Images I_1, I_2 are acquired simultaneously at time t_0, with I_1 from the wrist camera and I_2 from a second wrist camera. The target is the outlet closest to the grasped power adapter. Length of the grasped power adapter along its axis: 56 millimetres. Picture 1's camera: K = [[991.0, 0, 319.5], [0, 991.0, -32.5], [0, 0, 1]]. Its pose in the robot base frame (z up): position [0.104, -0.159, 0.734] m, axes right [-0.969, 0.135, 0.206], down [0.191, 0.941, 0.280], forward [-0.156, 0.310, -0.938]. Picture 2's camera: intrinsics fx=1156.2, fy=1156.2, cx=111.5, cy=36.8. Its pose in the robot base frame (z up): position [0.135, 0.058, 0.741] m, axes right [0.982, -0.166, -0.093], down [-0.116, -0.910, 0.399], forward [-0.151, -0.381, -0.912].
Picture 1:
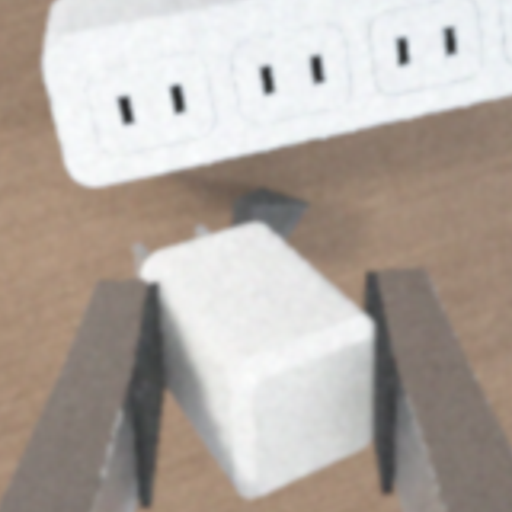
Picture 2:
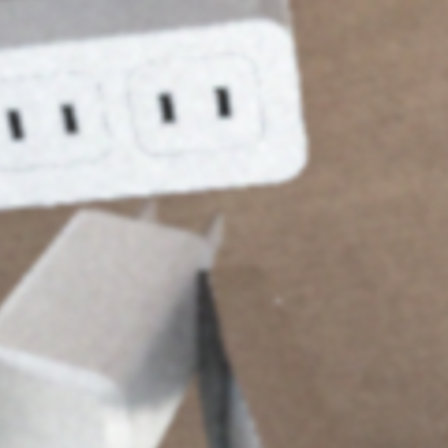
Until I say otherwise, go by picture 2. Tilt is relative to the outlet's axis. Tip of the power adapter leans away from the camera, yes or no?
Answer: No
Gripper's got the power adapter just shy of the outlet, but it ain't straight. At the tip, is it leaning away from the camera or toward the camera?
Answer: Toward
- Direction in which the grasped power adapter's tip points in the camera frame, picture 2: [0.41, -0.42, 0.81]
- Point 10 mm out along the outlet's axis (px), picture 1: (154, 122)
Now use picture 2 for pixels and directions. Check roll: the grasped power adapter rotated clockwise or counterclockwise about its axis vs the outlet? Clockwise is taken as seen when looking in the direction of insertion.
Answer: Clockwise
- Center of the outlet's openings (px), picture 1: (152, 104)
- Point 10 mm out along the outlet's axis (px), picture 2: (194, 126)
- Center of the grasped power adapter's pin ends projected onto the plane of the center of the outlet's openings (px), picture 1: (154, 126)
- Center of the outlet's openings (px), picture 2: (195, 105)
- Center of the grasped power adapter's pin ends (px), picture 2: (185, 216)
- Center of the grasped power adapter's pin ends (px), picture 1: (168, 248)
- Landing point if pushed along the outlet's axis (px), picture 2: (194, 82)
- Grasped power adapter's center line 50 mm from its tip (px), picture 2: (59, 405)
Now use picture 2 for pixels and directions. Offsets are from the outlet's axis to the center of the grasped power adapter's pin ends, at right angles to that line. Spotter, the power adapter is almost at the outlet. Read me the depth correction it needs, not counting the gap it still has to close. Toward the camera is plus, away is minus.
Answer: -6 mm
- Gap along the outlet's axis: 55 mm
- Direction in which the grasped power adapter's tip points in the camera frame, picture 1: [-0.51, -0.20, 0.83]
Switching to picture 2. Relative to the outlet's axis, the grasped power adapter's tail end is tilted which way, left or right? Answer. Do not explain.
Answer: Left
